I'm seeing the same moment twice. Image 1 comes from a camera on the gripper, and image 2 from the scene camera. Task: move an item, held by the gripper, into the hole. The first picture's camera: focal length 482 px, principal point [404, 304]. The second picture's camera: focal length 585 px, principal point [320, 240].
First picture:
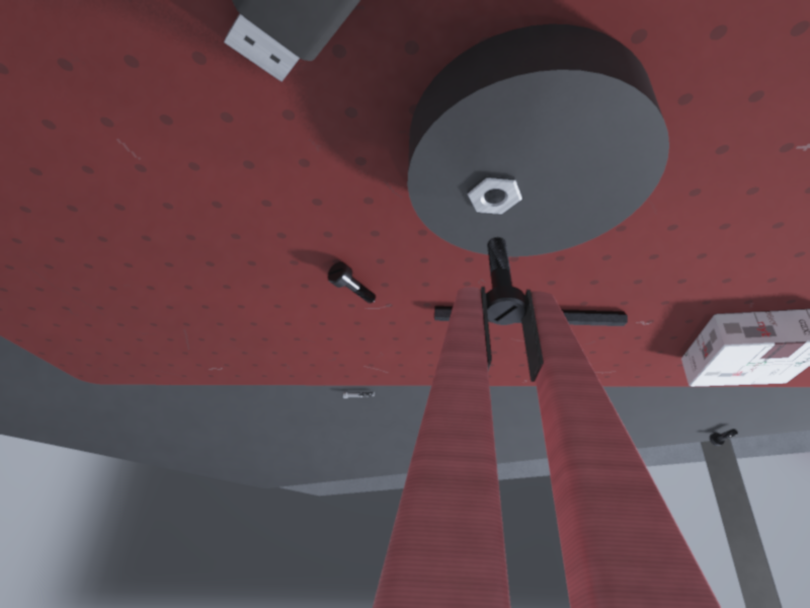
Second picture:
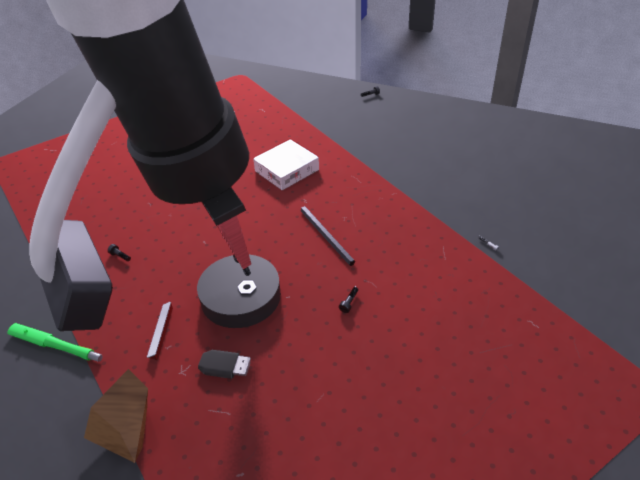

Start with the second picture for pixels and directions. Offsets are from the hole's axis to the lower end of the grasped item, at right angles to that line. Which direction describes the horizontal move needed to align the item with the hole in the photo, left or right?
Left
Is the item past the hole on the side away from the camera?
Yes
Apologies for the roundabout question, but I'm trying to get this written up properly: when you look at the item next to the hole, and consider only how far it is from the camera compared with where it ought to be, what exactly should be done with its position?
Move it closer to the camera
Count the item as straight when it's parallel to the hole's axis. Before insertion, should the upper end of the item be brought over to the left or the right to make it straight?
right
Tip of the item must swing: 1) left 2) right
1
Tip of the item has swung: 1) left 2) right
2
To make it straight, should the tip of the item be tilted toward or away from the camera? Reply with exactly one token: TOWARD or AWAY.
TOWARD
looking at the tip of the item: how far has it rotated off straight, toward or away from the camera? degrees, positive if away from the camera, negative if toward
+4°
